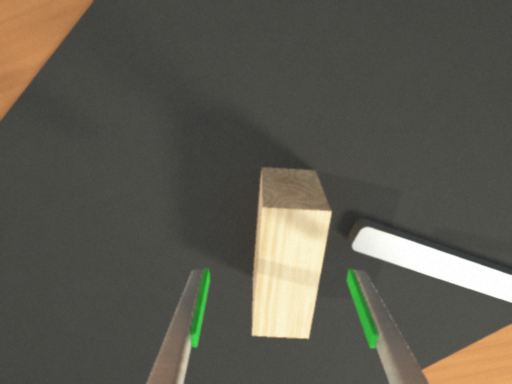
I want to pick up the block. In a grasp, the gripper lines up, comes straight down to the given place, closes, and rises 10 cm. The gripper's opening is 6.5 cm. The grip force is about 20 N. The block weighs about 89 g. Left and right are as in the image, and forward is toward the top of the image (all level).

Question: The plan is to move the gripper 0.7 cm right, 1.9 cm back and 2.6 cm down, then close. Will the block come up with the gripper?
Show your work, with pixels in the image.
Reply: Open fingertips: (229, 271) and (344, 272)
Their height above the table: 4.3 cm
Way in: clear.
The fingers overlap it by 1.0 cm from their tips.
Width at the pads: 3.3 cm
Once gripped, the pads press on it head-on.
Weight: about 89 g
Center of mass: (284, 250), 0.3 cm horizontally from the middle of where it's gripped
The pads can hold that.
Answer: Yes.

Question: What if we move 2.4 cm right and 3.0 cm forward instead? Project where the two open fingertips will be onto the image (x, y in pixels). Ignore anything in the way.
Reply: (259, 219) and (409, 220)

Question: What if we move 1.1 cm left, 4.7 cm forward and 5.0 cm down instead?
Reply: (195, 145) and (315, 145)

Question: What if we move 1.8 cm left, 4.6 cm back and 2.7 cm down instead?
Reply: (190, 305) and (298, 306)
